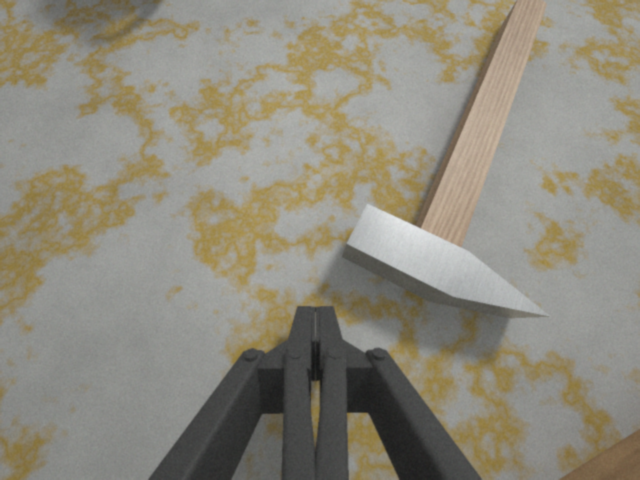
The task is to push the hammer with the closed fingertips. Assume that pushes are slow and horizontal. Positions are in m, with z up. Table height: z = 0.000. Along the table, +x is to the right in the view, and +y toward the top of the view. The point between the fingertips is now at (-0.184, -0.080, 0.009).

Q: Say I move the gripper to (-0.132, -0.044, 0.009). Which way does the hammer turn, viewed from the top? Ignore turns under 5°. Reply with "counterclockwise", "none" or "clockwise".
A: none
